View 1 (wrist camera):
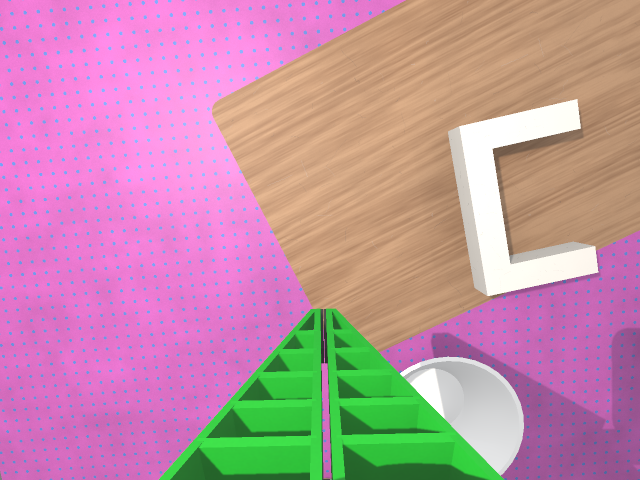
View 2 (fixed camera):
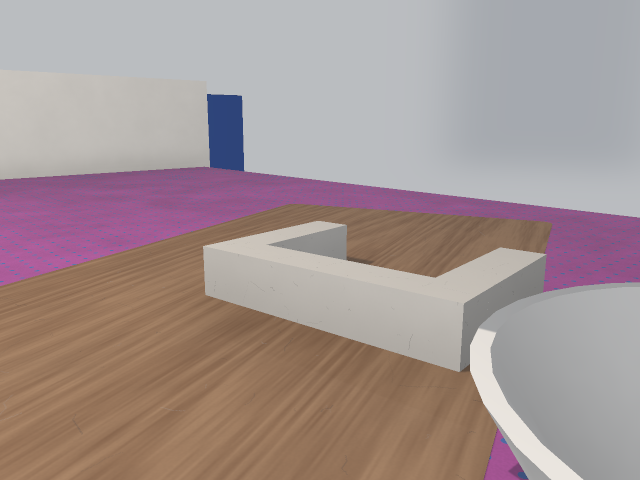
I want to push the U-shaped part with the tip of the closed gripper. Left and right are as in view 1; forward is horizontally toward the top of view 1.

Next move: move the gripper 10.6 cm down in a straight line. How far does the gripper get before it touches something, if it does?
All the way
